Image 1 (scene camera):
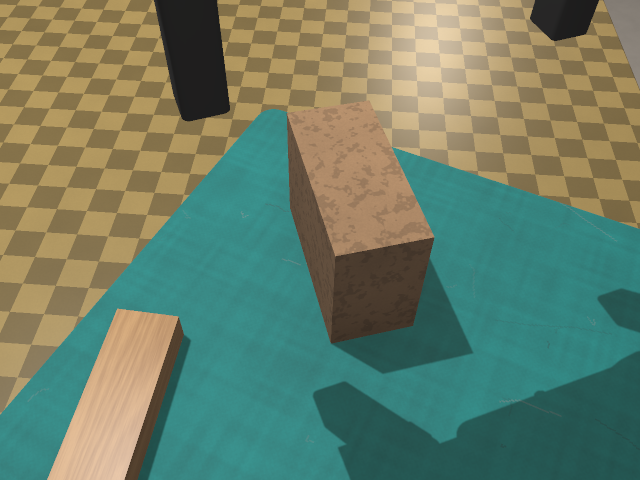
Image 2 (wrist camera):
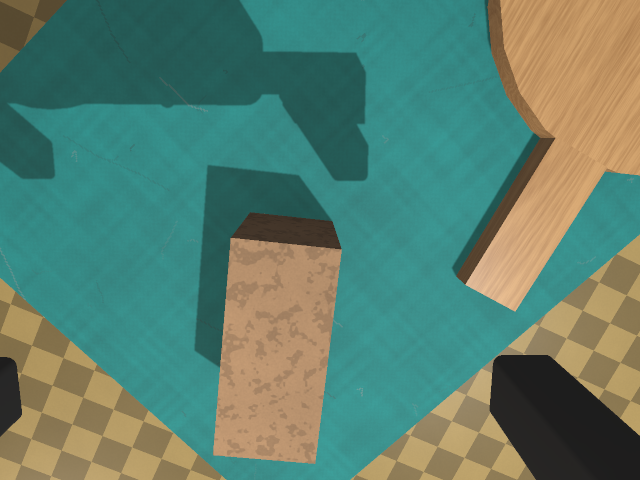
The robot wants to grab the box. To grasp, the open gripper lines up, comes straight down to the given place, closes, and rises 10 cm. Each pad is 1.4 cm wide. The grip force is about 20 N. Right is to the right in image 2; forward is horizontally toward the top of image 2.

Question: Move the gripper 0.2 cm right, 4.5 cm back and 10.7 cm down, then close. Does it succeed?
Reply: Yes.
